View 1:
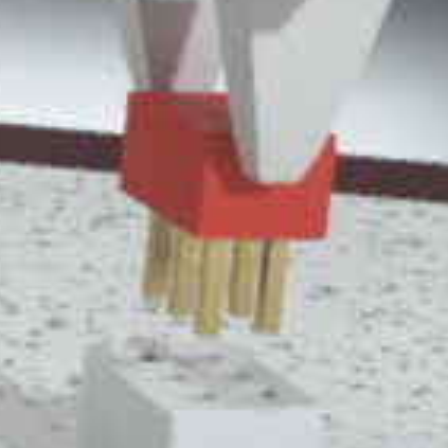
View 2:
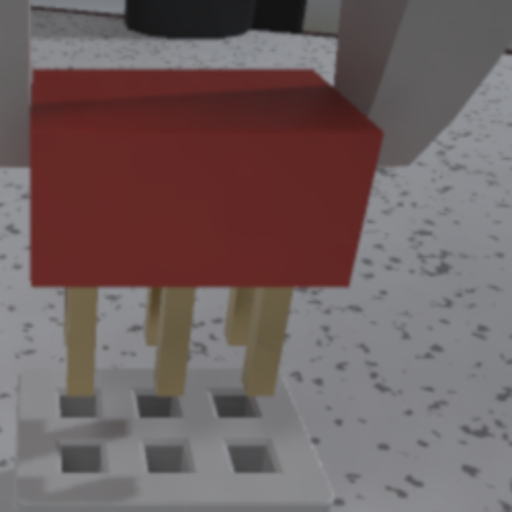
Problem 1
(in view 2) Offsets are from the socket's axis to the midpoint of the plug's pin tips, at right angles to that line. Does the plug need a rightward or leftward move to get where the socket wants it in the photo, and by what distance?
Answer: Rightward, 0.7 mm
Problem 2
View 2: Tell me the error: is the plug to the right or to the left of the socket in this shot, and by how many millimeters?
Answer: To the left, 0.7 millimeters
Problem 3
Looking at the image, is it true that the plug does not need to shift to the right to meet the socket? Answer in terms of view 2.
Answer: No
